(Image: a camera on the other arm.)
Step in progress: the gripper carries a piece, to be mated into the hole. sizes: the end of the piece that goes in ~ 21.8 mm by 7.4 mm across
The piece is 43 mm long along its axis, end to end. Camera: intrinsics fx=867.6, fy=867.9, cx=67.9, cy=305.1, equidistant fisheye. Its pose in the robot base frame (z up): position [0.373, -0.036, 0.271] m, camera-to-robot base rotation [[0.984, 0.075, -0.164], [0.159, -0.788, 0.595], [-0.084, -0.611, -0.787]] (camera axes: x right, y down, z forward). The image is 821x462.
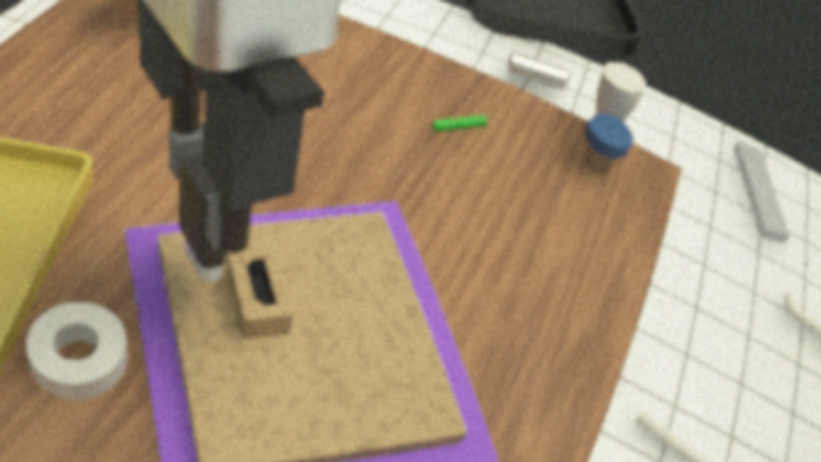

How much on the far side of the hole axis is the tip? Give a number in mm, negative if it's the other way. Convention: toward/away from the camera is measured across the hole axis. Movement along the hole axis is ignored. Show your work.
Tip at (200, 260), hole at (260, 281)
Gap along the axis ≈ 1.1 mm
Pushed straight in, it lands at (200, 262)
Its miss has a component of 13.5 px to the far side
Scale that way ≈ 2.07 px/mm
Offset = 13.5 / 2.07 = 6.5 mm
Answer: 6.5

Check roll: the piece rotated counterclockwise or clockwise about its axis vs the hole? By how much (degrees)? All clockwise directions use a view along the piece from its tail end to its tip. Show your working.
Across its tip, its midline runs from (191, 263) to (209, 257)
Matched to the hole, that would run from (191, 261) to (210, 259)
So it's rolled about 13° counterclockwise
Answer: 13° counterclockwise

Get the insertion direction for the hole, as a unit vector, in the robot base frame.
[0.00, 0.00, -1.00]

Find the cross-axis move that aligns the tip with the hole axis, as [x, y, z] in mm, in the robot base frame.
[22.6, -7.2, 0.0]

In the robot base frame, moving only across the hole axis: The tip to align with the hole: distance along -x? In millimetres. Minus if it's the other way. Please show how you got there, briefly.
Move right ≈ 22.8 mm, along [1.00, -0.03, 0.00]
Move to the far side ≈ -6.5 mm, along [0.03, 1.00, 0.00]
x: 22.8 × 1.0 + -6.5 × 0.03 = 22.6 mm
Answer: -22.6

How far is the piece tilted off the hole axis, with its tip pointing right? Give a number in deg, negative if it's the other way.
0

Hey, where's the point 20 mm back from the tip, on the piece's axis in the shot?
(202, 223)

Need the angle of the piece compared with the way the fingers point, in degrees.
0

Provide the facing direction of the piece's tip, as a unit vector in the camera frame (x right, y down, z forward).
[0.08, 0.61, 0.79]

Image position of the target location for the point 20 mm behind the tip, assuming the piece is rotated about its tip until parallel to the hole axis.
(202, 223)
